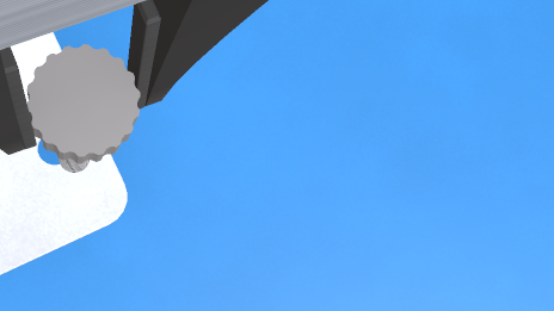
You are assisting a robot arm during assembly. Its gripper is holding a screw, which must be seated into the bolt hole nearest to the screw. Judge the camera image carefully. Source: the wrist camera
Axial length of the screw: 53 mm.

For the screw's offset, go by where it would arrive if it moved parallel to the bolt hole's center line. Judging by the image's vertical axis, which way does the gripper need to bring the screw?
Up
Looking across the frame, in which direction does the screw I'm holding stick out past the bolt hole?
To the right.
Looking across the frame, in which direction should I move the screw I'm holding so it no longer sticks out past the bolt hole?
To the left.
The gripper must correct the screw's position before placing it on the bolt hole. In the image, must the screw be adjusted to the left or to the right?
To the left
